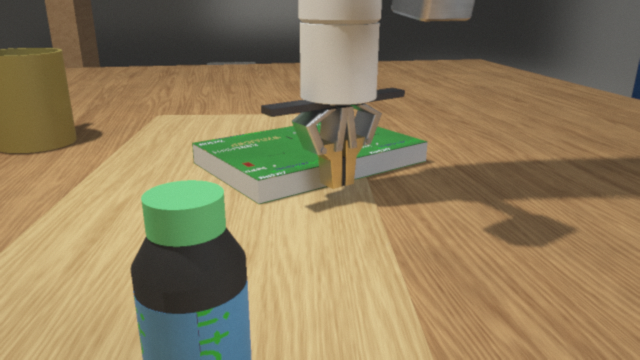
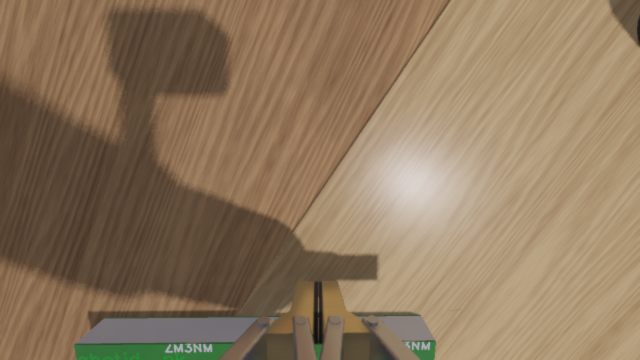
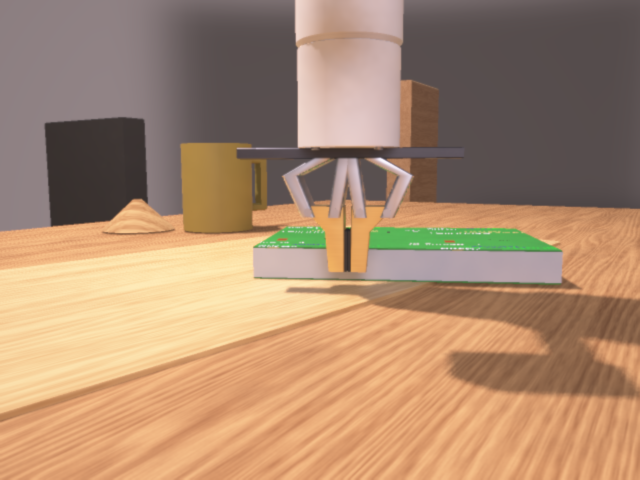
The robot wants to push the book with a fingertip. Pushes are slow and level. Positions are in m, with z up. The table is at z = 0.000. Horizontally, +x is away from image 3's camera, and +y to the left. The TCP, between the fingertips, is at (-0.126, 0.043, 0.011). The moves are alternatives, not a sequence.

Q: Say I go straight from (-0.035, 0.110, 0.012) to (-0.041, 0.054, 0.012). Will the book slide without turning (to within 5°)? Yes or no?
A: Yes

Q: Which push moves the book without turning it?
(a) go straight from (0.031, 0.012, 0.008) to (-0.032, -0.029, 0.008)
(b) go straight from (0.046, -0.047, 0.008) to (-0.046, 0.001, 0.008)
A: (b)

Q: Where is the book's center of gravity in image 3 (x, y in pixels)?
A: (400, 250)

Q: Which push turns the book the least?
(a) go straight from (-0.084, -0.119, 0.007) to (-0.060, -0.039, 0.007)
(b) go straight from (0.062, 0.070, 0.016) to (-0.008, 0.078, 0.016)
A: (a)

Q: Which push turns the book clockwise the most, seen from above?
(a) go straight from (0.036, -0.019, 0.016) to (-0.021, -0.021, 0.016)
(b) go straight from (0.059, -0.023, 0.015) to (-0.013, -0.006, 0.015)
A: (a)

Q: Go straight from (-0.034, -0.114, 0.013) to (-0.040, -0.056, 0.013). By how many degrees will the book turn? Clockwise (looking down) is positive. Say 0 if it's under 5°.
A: 0

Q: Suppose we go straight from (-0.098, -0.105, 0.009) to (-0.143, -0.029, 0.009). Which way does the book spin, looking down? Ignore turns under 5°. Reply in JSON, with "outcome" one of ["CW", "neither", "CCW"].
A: {"outcome": "CW"}

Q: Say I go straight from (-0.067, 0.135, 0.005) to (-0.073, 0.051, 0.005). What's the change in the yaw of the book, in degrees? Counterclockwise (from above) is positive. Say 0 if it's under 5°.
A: 8

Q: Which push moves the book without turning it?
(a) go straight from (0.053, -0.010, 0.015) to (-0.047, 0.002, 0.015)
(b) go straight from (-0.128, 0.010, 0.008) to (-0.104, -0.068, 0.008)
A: (a)

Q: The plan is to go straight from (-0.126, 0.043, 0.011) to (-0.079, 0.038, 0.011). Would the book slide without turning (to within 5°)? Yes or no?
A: No
